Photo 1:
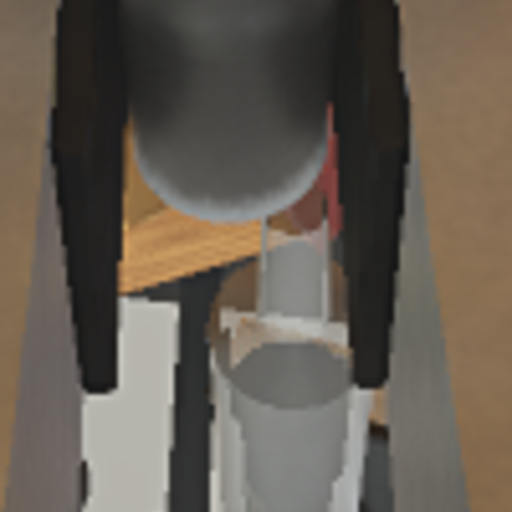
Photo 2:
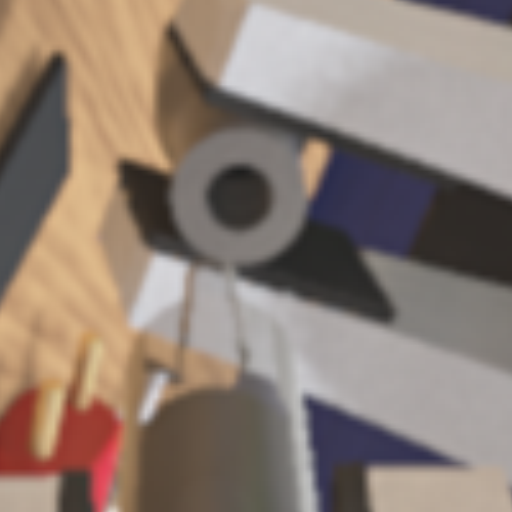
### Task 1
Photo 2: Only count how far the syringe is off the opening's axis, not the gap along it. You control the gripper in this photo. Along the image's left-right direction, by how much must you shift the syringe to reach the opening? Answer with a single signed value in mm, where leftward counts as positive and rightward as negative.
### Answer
-2.6 mm
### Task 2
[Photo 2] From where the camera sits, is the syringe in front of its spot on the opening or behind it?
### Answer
behind
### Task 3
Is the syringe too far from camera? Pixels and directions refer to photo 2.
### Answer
Yes
